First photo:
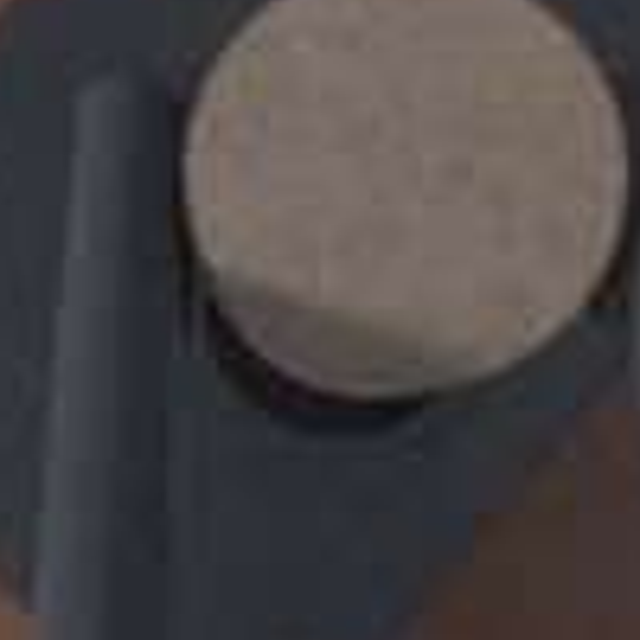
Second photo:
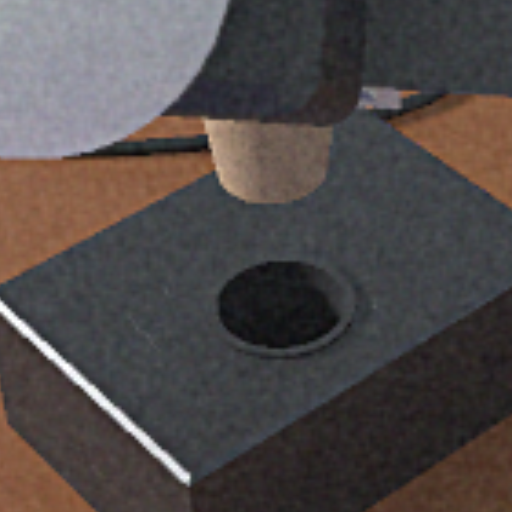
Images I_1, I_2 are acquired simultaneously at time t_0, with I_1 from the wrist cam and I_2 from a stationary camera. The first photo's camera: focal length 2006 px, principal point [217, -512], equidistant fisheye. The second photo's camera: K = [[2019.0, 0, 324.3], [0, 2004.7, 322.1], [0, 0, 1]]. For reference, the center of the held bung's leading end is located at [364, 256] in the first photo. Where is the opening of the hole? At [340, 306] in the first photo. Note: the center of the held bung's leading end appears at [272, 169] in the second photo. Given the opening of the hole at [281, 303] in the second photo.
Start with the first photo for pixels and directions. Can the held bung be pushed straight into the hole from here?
Yes. It's lined up and straight, so push it straight in.
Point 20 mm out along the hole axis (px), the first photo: [352, 281]
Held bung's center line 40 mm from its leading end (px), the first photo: [405, 174]
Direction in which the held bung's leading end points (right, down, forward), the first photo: [0.00, 0.50, 0.87]
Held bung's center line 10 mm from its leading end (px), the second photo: [270, 131]
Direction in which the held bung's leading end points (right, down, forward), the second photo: [0.03, 0.72, 0.69]
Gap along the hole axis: 39 mm
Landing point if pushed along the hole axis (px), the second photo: [281, 304]
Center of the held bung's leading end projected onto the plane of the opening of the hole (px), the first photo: [340, 307]

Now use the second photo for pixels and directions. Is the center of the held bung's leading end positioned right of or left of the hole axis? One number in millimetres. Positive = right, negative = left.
0
